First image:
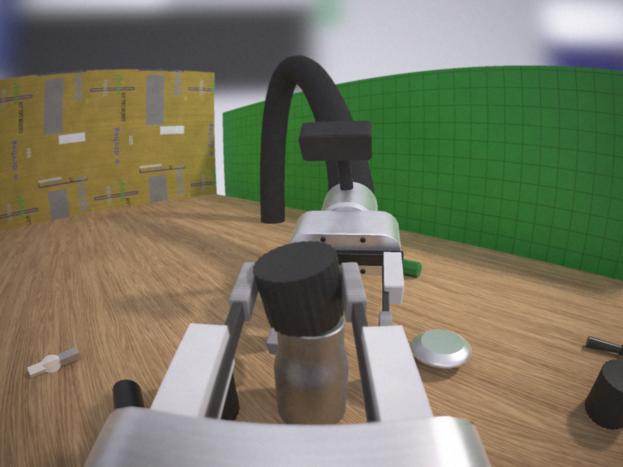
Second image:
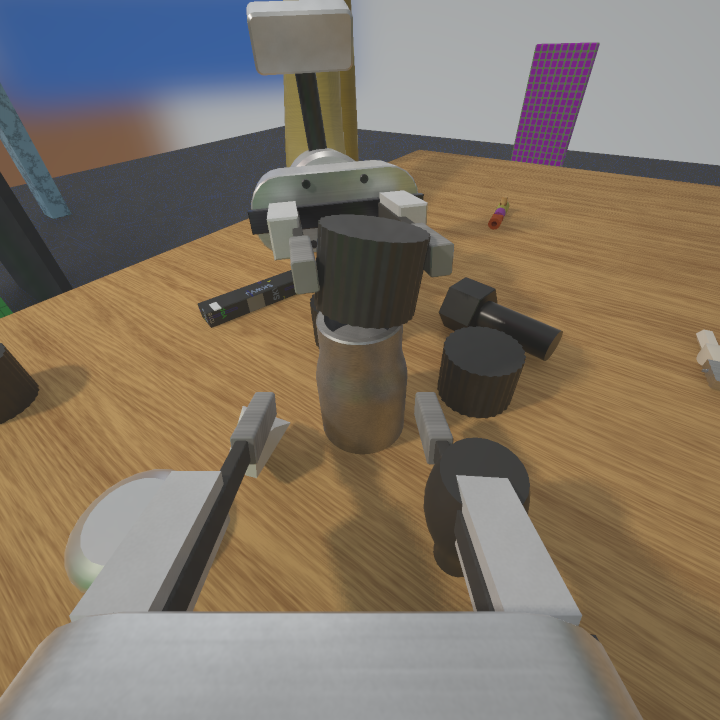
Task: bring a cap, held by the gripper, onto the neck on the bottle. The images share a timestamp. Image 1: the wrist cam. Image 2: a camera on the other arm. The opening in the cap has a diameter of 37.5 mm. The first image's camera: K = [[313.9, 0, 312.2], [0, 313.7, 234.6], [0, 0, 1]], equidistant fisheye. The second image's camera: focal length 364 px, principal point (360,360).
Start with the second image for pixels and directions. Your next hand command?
Swing the cap's top 8 degrees left and 9 degrees toward the camera, pivoting on its lower end. Shift the cap 2 mm left and 1 mm toward the camera. Then guide it straight on.
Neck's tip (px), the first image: (310,318)
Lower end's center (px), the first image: (306,311)
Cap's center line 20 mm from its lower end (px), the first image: (298,279)
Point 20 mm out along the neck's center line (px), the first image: (310,285)
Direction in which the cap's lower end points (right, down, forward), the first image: [0.18, 0.91, 0.38]
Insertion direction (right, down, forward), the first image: [0.01, 0.97, 0.26]
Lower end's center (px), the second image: (364,305)
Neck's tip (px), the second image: (359,316)
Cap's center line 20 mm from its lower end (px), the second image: (370,257)
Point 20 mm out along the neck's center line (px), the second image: (358,273)
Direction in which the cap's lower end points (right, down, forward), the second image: [-0.12, 0.84, 0.53]
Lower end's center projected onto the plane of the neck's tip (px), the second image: (364,315)
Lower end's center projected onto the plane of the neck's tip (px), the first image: (306,319)

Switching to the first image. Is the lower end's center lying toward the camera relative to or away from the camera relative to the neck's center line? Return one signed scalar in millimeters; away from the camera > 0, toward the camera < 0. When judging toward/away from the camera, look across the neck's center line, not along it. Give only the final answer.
0
